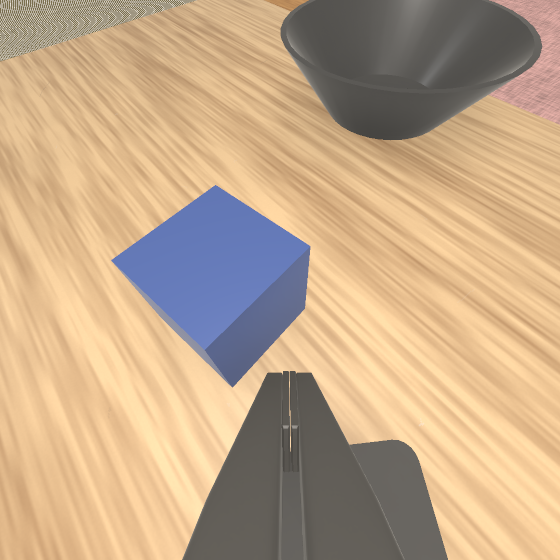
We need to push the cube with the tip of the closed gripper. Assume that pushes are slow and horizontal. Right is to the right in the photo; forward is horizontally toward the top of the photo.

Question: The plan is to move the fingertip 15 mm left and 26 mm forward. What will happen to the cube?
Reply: It slides along with almost no turn.
